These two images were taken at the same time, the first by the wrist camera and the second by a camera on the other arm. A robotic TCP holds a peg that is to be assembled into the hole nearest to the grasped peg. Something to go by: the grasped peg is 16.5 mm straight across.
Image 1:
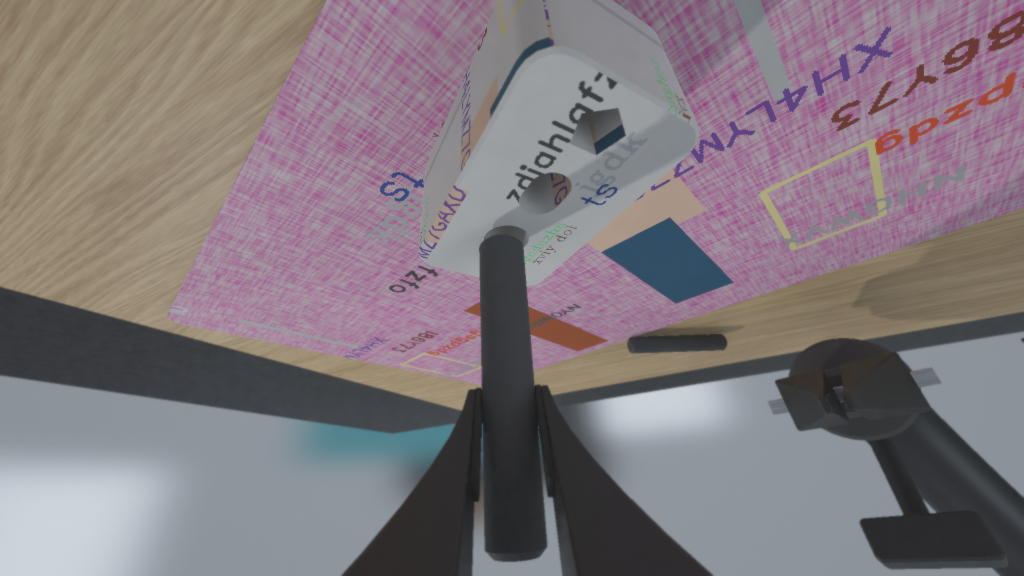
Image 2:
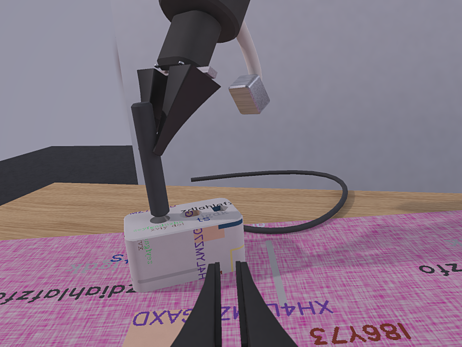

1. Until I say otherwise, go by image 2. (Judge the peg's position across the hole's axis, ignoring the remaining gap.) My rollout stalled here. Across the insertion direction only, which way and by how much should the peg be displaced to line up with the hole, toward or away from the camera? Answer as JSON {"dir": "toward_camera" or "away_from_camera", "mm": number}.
{"dir": "toward_camera", "mm": 3.2}

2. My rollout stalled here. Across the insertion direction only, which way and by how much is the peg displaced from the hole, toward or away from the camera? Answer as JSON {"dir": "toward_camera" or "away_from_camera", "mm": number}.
{"dir": "away_from_camera", "mm": 3.2}

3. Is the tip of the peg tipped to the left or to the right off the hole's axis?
right

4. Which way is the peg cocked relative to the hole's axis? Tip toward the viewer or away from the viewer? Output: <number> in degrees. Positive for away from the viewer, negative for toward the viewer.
1
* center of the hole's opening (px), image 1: (506, 239)
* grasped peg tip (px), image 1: (501, 243)
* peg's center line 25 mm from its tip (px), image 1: (504, 304)
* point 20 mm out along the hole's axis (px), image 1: (508, 284)
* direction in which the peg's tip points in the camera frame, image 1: [-0.05, -0.89, 0.45]
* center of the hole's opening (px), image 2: (160, 219)
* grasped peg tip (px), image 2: (160, 213)
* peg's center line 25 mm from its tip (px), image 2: (156, 187)
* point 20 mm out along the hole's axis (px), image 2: (157, 197)
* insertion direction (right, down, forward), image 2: [0.07, 0.96, 0.29]
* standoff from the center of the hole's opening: 3.6 mm
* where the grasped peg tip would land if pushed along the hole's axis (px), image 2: (161, 217)
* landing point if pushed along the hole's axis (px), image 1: (500, 235)

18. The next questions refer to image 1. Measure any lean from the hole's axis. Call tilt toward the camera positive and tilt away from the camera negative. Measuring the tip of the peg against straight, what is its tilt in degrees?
+2°

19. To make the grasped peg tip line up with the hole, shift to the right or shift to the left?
right

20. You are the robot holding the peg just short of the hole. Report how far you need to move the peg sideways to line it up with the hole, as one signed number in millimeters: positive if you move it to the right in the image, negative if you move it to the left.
+2.1 mm
